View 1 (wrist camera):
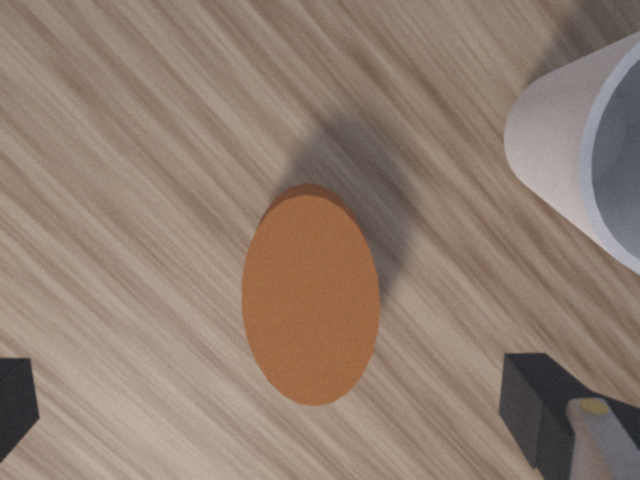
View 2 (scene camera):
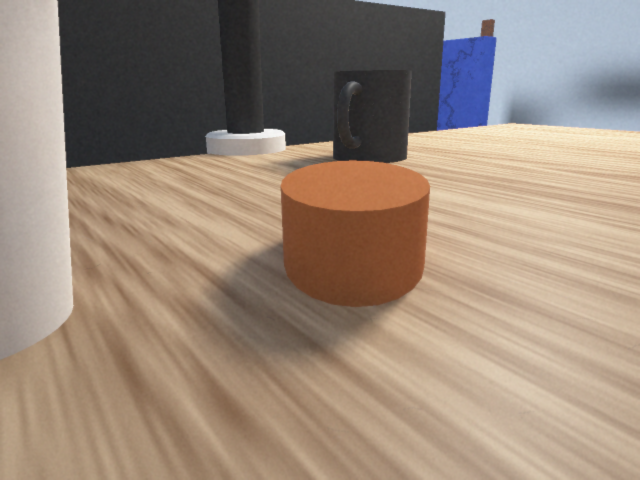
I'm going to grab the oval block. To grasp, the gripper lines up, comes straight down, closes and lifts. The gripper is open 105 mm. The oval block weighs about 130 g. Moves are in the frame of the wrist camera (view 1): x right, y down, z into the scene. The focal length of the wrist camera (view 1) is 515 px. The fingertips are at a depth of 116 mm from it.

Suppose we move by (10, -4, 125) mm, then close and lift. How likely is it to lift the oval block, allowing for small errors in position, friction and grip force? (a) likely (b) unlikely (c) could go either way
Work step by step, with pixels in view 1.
Open fingertips: (205, 301) and (429, 300)
Their height above the table: 11 mm
Way in: clear.
The fingers overlap it by 22 mm from their tips.
Width at the pads: 58 mm
Once gripped, the pads press on it head-on.
Weight: about 130 g
Center of mass: (311, 292), 6 mm horizontally from the middle of where it's gripped
The pads can hold that.
Answer: a
